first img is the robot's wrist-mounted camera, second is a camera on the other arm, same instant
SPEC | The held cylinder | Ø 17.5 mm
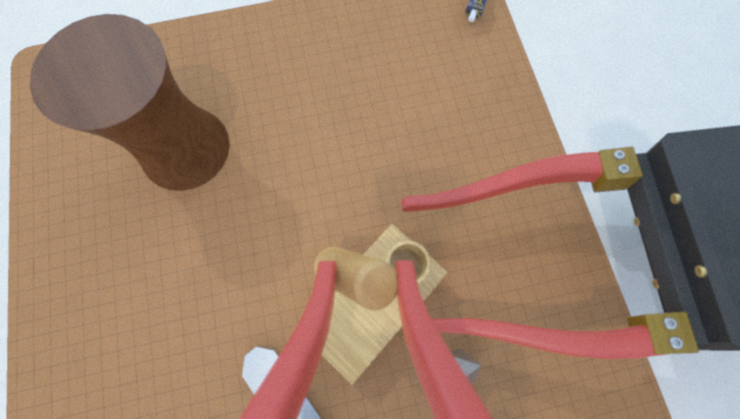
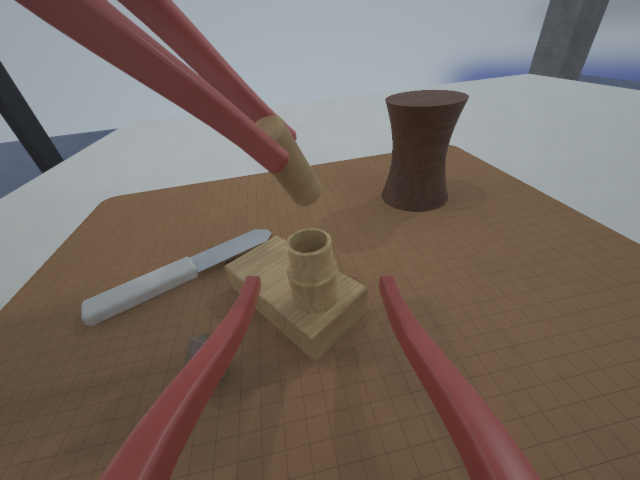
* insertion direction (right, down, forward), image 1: [0.00, 0.26, 0.97]
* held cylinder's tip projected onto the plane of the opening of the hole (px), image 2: [309, 202]
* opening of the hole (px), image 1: [408, 262]
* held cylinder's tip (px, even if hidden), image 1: [331, 265]
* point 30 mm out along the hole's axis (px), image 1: [416, 252]
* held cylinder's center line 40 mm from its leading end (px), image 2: [273, 142]
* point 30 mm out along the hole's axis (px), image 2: [299, 180]
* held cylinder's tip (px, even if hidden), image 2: [308, 194]
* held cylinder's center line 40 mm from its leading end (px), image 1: [369, 282]
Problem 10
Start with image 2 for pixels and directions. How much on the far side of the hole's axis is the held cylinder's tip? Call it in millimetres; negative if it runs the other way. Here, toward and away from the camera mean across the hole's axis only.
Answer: 35.8
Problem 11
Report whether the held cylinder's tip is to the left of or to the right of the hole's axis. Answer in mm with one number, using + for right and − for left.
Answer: 3.0
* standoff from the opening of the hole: 5.2 mm
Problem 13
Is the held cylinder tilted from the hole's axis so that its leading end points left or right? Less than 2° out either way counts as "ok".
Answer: right
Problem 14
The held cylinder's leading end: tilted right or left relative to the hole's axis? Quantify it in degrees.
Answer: right, 18°
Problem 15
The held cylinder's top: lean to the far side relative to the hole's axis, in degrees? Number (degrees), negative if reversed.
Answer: -24
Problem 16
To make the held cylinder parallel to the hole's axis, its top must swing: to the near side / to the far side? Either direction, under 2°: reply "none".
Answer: far side
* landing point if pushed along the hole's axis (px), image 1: [332, 266]
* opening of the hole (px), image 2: [308, 240]
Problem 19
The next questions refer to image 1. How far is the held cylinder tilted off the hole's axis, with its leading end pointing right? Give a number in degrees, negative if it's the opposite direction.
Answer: -25
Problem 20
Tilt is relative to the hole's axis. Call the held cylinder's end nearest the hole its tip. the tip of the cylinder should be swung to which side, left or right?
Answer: right
